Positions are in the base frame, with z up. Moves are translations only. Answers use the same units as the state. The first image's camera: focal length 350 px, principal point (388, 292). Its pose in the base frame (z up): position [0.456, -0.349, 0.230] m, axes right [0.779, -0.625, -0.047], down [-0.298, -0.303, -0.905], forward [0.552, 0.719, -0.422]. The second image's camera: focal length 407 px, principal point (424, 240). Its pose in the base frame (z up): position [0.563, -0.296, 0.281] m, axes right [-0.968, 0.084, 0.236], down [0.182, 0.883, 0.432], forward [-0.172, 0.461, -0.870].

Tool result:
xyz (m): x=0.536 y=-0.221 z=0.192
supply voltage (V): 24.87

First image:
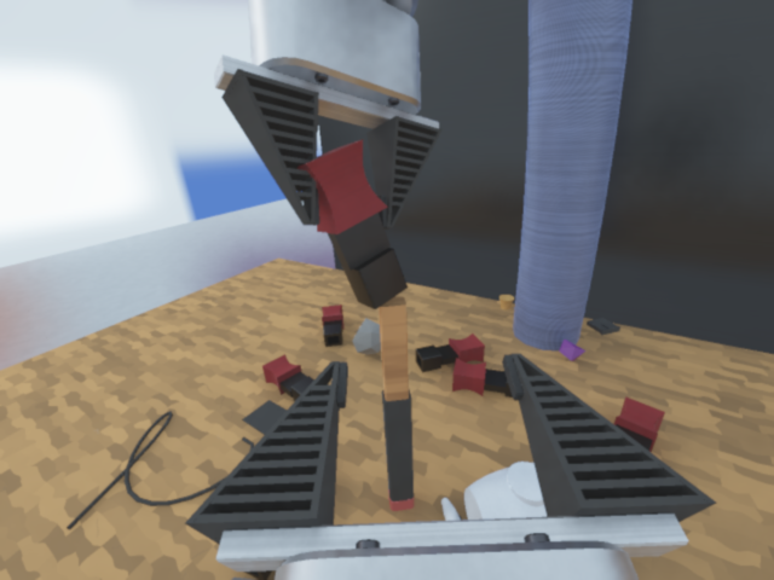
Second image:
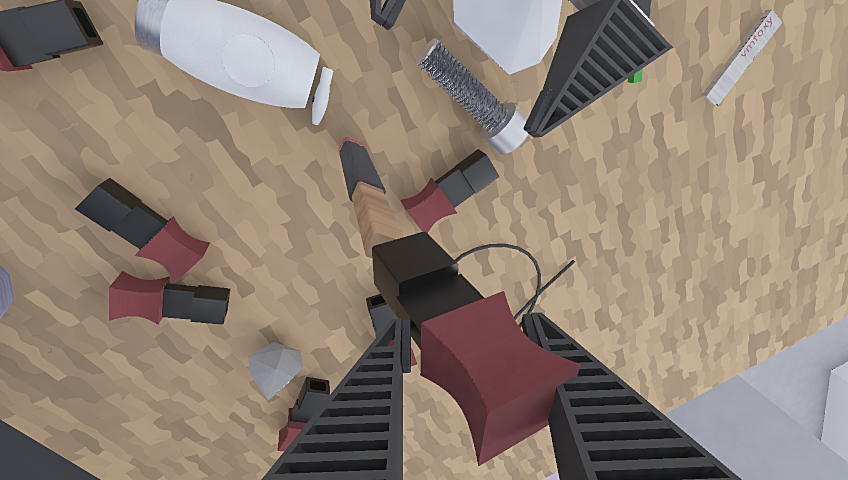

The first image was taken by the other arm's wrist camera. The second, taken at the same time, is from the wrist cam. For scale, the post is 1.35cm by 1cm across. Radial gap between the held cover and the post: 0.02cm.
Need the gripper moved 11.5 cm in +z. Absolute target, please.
x=0.536 y=-0.221 z=0.307
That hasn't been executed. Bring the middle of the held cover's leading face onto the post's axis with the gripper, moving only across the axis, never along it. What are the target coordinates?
x=0.540 y=-0.223 z=0.192
